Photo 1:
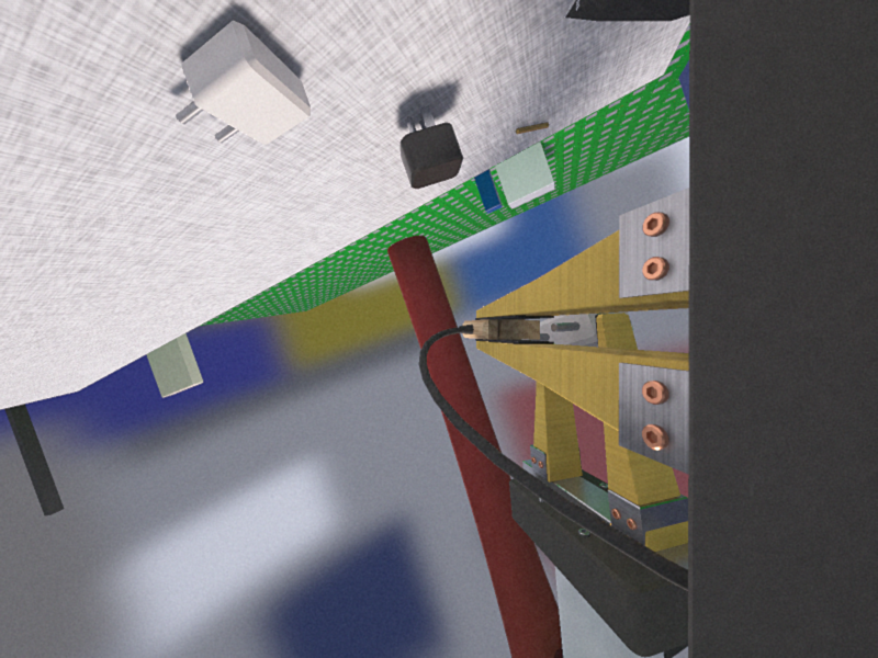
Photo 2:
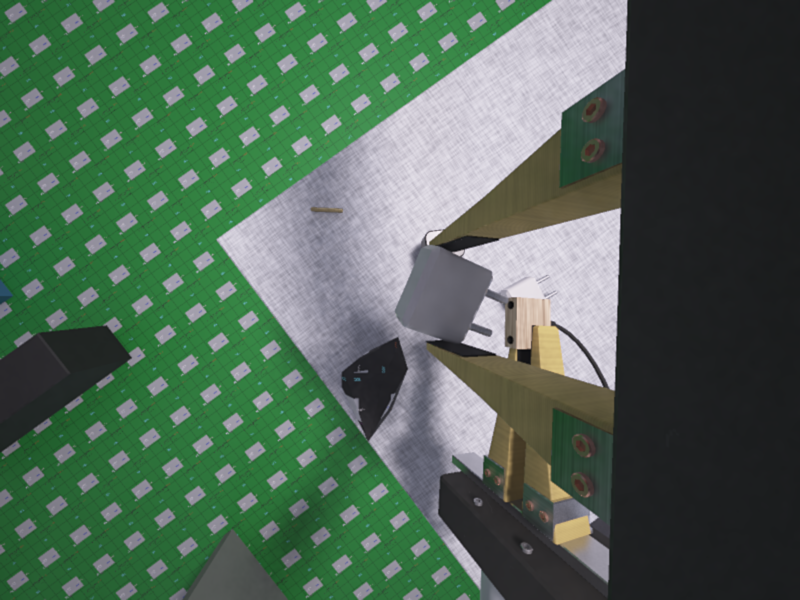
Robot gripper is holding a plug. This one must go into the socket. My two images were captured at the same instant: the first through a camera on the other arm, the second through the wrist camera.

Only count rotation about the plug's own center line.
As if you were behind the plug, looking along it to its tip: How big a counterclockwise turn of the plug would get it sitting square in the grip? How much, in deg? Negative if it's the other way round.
14

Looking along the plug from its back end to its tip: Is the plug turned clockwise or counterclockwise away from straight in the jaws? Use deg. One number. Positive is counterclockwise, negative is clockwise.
-14

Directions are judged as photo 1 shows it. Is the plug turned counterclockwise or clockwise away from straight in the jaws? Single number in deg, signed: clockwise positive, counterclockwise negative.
-14

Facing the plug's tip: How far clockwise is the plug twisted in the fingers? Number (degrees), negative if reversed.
-14

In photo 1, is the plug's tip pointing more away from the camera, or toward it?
Toward
